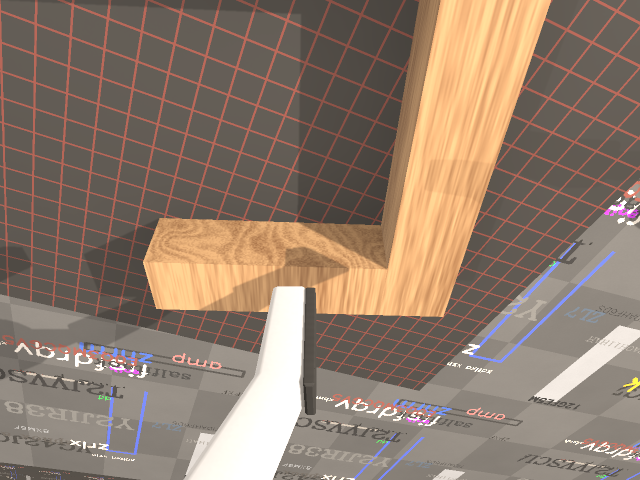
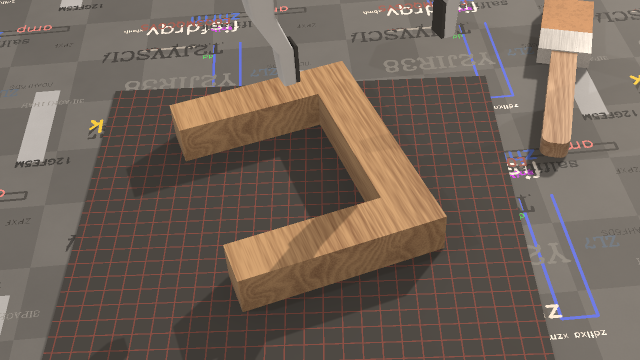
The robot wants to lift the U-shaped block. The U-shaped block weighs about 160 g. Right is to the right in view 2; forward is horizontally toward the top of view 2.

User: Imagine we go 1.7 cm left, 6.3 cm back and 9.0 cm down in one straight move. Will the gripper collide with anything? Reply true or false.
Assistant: true
